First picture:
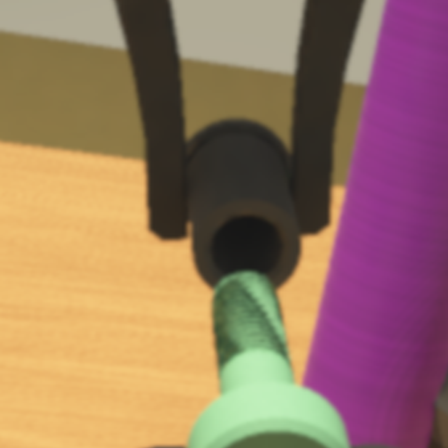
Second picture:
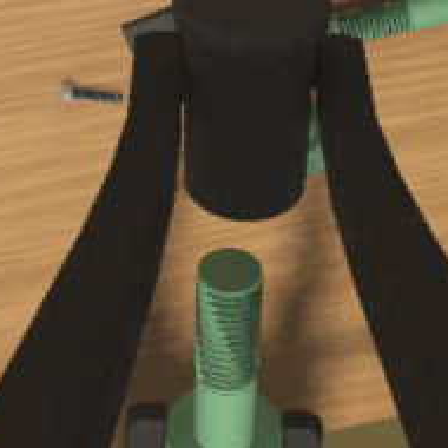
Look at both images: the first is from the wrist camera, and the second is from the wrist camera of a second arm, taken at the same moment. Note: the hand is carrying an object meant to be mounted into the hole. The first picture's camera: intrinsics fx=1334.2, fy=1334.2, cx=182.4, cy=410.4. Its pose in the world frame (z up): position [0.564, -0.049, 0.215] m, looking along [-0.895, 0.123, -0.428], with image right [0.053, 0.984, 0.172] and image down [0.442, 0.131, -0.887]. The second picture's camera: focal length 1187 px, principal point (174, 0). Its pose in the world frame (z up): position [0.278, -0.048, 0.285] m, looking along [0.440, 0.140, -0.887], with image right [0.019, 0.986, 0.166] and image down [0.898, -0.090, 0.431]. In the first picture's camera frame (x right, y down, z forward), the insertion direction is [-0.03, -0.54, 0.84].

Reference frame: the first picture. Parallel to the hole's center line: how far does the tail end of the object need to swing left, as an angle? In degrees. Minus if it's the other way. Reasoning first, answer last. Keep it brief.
Leading end at (244, 303)
30 mm back along its center line: (262, 420)
If it were straight, that would be at (262, 420)
The difference has a component of 0.0 px left
At about 8.22 px/mm, that's 0.0 / 8.22 = 0.0 mm
Its tail end leans asin(0.0 / 30) = 0° that way
Answer: 0
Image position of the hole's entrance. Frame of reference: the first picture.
(246, 250)
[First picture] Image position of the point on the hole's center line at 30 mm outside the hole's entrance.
(263, 351)
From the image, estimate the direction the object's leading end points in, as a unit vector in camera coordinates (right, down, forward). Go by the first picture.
[-0.03, -0.54, 0.84]
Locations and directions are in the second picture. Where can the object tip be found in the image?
(230, 269)
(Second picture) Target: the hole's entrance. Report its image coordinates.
(244, 179)
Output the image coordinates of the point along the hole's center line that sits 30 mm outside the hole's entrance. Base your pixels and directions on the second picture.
(238, 328)
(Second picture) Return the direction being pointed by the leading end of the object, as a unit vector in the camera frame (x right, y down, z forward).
[0.00, -0.84, -0.54]
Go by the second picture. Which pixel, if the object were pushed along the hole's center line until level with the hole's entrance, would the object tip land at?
(233, 180)
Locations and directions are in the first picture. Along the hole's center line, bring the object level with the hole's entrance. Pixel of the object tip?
(236, 249)
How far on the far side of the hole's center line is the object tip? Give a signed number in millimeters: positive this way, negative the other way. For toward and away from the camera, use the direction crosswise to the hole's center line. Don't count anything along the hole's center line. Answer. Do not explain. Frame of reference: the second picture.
-0.4
